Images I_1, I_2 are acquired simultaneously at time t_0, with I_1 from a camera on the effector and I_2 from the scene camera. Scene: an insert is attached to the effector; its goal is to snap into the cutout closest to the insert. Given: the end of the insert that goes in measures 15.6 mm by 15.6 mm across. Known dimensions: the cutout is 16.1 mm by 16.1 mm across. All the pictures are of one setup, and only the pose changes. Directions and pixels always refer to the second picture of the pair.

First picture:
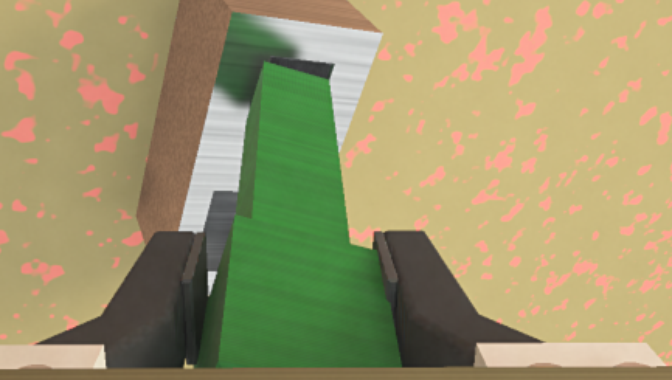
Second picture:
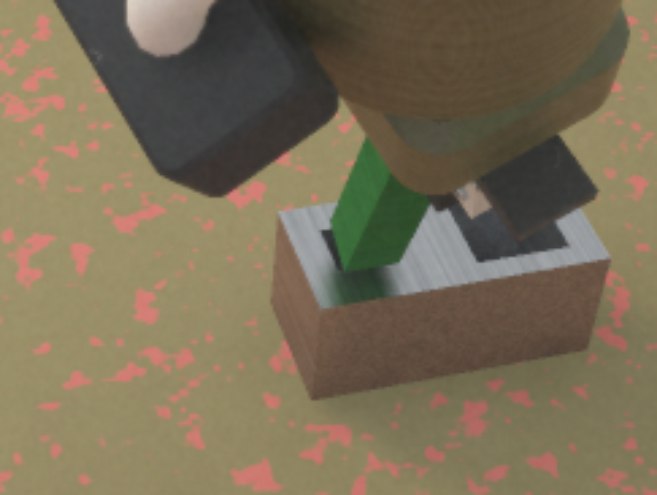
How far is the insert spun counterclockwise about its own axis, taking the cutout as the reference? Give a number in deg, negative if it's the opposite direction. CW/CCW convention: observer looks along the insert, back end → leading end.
-1
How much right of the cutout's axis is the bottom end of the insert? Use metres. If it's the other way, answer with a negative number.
0.0013
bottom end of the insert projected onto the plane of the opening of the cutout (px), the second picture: (362, 256)
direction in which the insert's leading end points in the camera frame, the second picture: [-0.06, 0.44, 0.89]
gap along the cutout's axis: 0.0055 m

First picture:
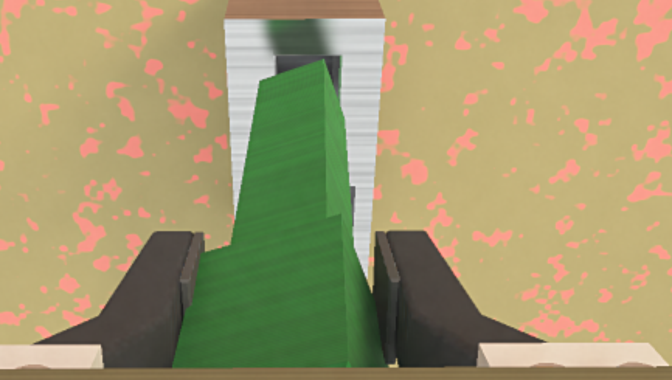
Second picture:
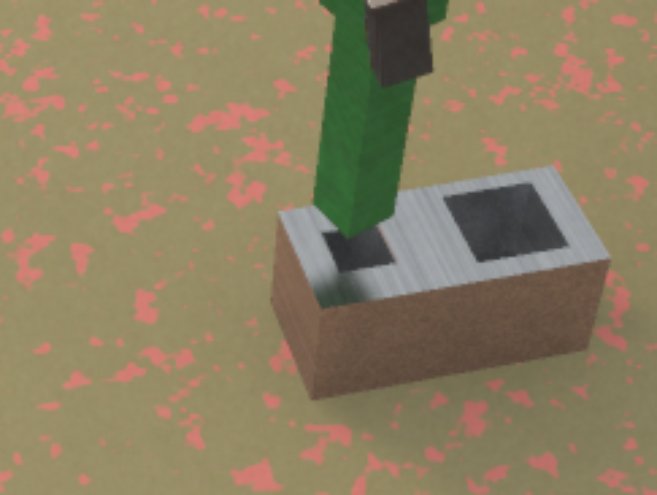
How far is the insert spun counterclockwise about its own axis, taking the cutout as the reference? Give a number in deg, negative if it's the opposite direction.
20
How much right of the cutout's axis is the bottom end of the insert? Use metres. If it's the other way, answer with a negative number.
-0.0028
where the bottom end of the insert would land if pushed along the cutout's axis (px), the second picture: (347, 252)
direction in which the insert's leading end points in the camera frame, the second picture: [0.00, 0.71, 0.70]
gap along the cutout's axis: 0.0159 m

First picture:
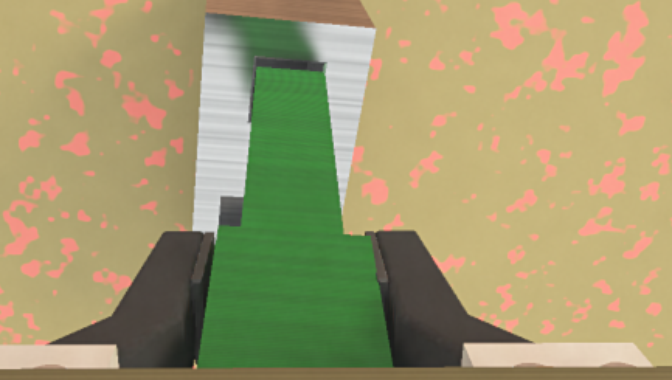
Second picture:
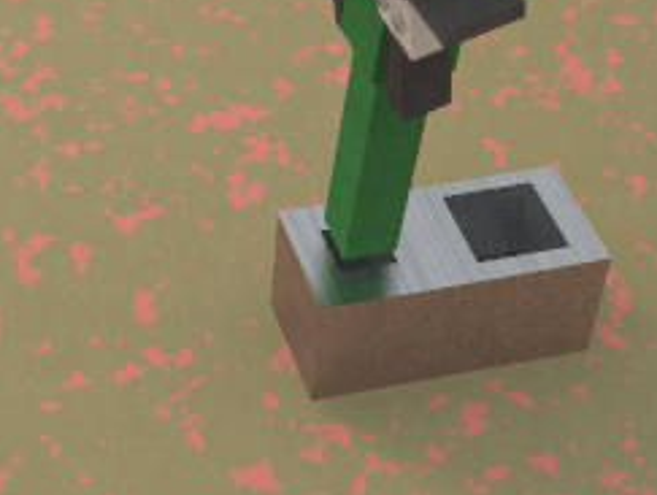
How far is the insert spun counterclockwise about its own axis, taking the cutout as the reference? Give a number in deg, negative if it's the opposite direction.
2
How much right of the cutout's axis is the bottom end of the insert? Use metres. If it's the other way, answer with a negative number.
-0.0001
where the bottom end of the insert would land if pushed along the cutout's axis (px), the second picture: (358, 246)
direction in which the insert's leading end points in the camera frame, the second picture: [-0.02, 0.69, 0.72]
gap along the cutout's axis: 0.0043 m

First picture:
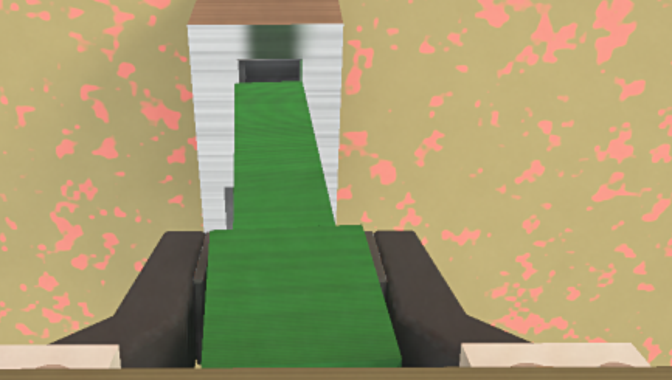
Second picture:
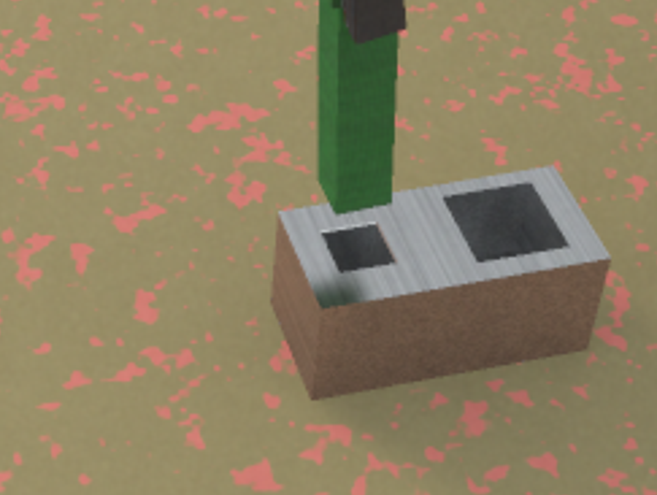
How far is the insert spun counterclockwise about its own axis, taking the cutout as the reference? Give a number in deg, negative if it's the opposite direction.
0
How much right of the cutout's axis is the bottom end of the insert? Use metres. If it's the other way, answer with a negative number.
-0.0031
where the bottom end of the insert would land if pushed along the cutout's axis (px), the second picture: (347, 247)
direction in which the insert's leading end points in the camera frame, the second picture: [0.08, 0.77, 0.64]
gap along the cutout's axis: 0.0210 m
